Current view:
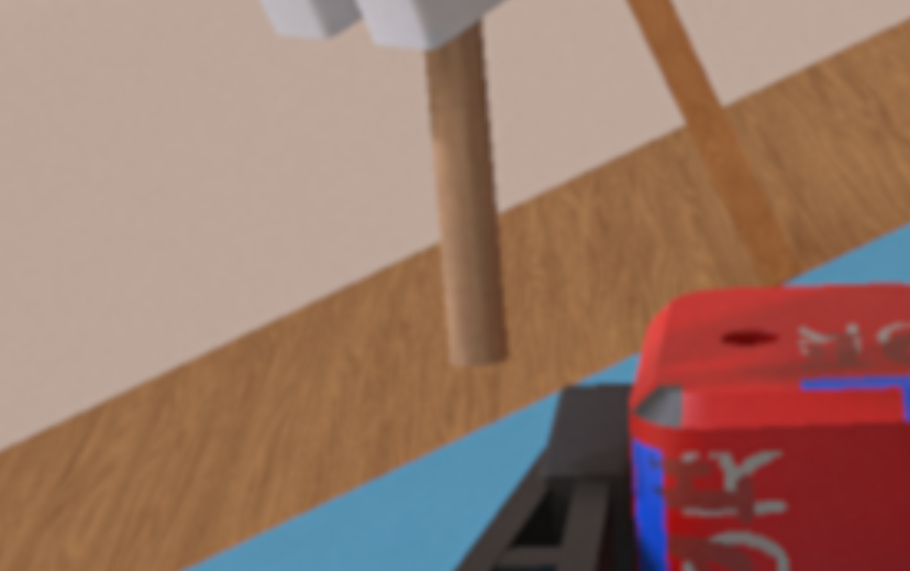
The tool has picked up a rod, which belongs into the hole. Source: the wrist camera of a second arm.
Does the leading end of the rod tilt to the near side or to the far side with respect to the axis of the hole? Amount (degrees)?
near side, 3 degrees

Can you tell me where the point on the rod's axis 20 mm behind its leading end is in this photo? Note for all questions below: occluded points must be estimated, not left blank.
(458, 95)

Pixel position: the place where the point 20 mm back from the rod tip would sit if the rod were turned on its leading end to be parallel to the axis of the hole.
(460, 97)

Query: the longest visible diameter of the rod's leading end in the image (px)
59 px

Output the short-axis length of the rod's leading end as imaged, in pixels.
13 px

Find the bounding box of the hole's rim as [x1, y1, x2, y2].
[720, 329, 779, 345]

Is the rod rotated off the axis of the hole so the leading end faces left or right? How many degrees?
right, 1 degree

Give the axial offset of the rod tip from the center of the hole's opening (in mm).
2.5 mm

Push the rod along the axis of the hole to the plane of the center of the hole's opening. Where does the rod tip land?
(482, 391)

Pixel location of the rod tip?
(480, 359)

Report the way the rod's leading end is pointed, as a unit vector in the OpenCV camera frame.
[0.05, 0.98, 0.19]

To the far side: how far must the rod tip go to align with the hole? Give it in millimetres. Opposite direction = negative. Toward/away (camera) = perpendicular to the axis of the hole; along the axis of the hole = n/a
10.4

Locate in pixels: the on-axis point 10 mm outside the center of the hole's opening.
(745, 217)

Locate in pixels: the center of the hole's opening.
(750, 337)
